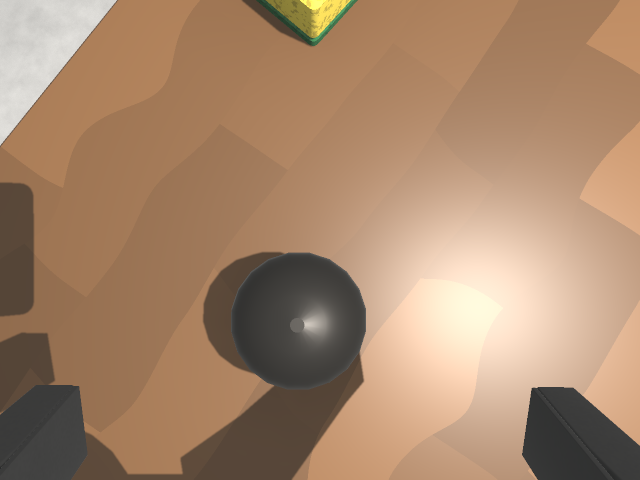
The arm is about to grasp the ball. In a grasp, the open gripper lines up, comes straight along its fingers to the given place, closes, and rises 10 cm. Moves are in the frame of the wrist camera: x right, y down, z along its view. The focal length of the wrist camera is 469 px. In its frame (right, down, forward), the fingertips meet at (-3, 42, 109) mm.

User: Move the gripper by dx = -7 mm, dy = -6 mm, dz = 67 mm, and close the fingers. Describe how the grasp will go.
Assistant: It's held firmly, and lifts cleanly.

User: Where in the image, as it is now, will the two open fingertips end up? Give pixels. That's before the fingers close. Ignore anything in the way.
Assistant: (155, 335) and (429, 337)

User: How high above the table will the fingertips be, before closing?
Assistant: 26 mm

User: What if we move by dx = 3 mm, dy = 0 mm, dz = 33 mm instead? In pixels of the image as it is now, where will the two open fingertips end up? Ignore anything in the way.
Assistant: (148, 378) and (489, 380)

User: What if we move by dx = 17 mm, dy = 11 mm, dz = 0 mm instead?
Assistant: (157, 467) and (597, 467)
